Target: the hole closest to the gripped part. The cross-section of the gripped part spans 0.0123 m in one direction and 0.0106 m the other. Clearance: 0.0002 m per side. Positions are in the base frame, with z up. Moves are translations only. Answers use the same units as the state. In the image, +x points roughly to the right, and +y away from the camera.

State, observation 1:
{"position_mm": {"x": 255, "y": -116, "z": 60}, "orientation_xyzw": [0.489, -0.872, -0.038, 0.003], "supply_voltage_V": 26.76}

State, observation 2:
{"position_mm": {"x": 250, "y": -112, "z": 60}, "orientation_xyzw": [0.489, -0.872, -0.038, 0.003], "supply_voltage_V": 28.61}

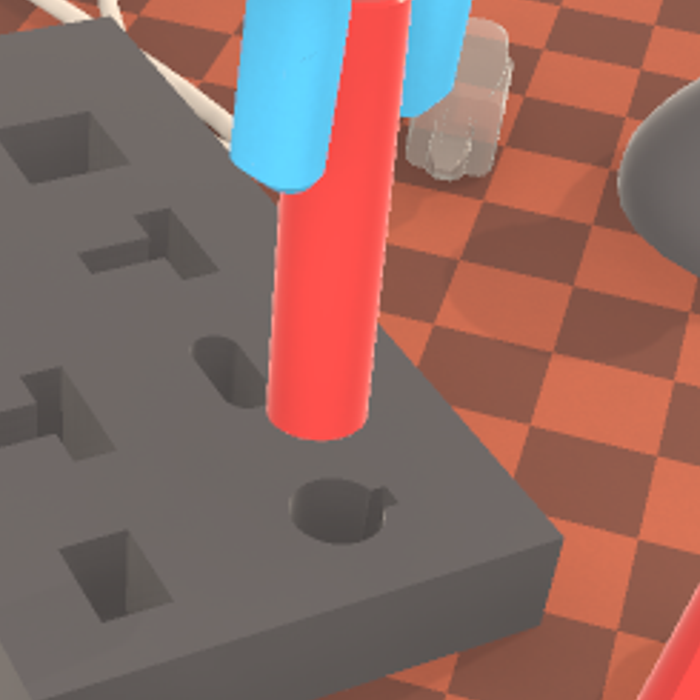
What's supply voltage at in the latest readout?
28.61 V
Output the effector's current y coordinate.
-112
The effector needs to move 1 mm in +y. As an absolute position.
{"x": 250, "y": -111, "z": 60}
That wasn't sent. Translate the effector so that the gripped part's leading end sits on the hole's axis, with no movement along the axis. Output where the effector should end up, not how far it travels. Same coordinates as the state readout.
{"x": 254, "y": -109, "z": 60}
